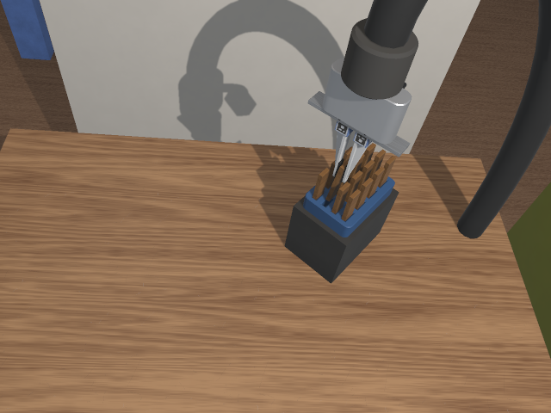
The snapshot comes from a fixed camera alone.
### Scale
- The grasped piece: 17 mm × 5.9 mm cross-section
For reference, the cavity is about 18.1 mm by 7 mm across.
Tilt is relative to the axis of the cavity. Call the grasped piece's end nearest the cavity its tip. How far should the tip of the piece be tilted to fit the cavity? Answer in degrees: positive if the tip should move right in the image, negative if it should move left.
+5°

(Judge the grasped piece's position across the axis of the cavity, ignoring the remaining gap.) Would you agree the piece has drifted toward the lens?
No

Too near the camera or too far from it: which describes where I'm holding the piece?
Too far from it.

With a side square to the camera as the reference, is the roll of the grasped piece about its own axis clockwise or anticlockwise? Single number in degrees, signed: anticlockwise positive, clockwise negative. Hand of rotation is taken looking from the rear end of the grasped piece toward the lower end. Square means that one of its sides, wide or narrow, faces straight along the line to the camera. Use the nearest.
-15
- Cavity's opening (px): [327, 201]
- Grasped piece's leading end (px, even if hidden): [330, 197]
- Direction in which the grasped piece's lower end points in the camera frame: [-0.19, 0.59, 0.78]
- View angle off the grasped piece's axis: 42°
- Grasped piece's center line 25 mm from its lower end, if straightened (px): [334, 185]
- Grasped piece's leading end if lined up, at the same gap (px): [327, 200]
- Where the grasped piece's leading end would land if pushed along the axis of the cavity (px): [330, 197]
